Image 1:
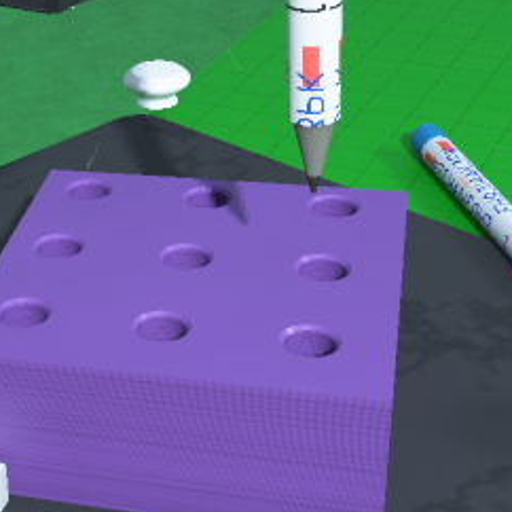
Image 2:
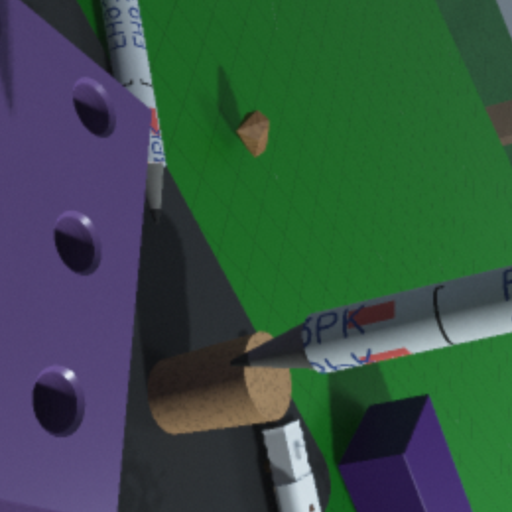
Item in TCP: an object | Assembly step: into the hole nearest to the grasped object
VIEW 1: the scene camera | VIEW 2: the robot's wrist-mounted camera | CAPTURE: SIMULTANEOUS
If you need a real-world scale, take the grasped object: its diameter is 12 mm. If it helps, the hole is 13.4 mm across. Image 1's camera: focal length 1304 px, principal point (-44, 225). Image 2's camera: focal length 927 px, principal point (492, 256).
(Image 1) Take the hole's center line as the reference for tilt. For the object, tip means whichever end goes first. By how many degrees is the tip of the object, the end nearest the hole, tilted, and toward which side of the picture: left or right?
2.0° to the right
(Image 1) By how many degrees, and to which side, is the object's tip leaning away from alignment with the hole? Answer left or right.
2.0 degrees, right
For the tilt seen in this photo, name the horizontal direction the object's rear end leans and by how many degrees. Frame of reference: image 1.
Left, 2.0°
